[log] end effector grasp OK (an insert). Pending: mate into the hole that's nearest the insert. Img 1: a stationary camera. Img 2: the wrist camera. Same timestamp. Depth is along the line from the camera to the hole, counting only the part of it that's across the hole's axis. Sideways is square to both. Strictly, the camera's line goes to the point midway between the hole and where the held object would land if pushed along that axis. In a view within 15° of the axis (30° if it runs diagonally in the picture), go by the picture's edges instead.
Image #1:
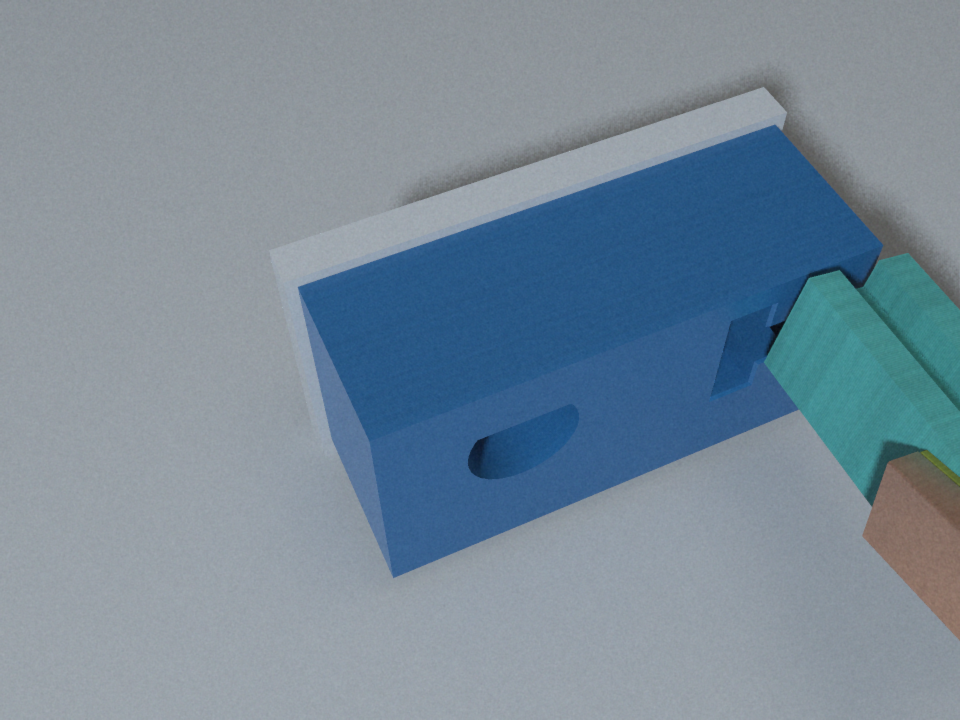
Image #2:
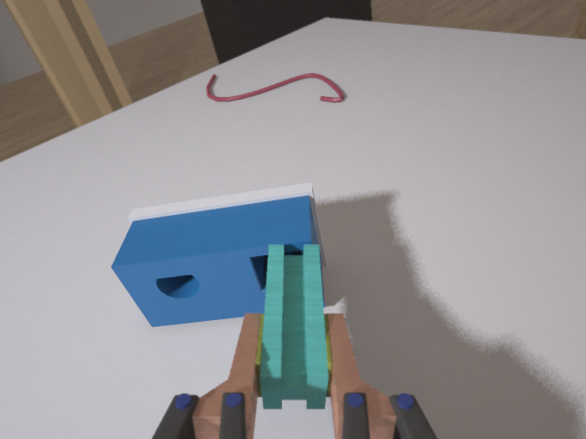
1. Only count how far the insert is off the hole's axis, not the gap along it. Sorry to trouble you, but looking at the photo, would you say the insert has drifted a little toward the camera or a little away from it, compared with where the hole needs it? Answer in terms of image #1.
toward

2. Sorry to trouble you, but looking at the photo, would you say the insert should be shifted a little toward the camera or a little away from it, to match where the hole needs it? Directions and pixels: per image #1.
away

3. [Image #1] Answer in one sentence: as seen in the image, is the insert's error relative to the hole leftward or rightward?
Its error is rightward.

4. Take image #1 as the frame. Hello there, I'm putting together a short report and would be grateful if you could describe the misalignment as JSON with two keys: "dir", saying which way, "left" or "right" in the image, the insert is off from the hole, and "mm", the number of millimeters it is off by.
{"dir": "right", "mm": 11.9}

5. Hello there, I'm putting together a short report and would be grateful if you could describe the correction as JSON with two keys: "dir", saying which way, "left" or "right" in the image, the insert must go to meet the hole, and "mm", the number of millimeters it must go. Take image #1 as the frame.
{"dir": "left", "mm": 11.9}

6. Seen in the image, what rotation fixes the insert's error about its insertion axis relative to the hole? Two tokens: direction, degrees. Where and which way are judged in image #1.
anticlockwise 10

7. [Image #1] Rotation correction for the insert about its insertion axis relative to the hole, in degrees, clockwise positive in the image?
-10

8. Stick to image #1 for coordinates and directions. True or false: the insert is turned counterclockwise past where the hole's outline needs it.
False
